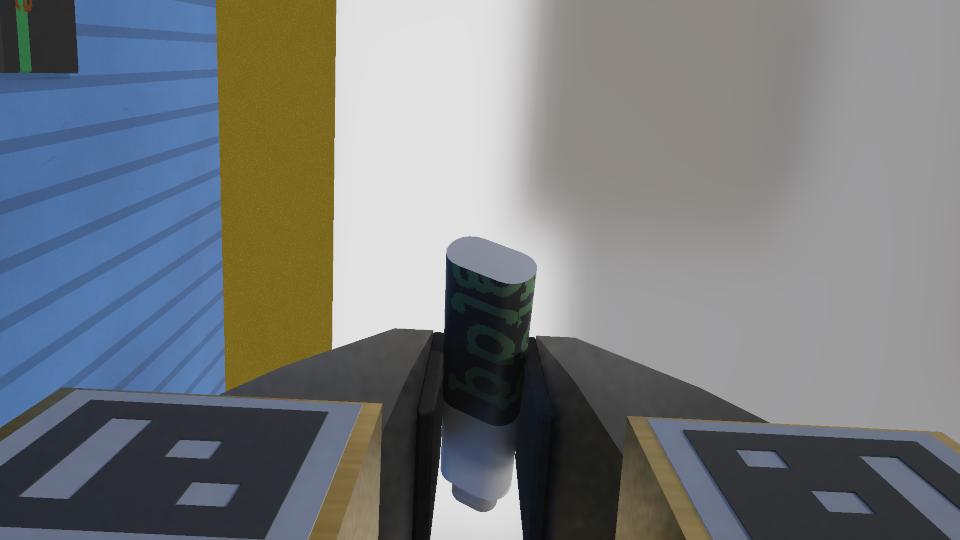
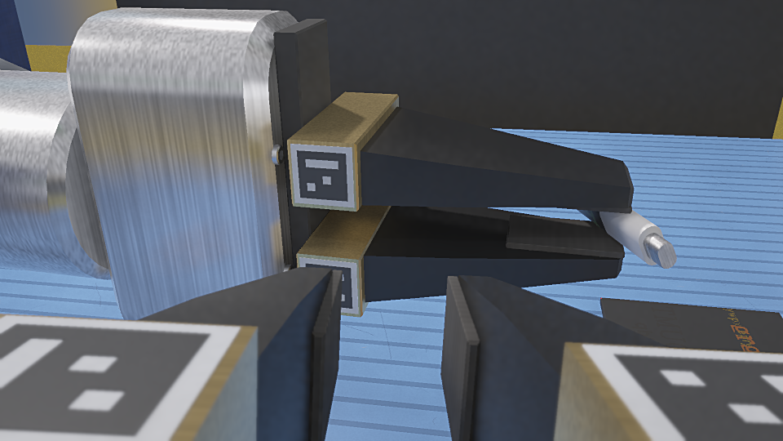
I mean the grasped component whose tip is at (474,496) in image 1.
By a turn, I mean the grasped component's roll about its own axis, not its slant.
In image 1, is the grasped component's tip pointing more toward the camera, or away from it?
away
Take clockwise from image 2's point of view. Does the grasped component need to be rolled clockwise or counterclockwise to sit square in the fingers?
clockwise
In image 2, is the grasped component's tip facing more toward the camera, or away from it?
toward
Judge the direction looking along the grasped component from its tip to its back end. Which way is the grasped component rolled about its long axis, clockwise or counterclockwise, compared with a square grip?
counterclockwise
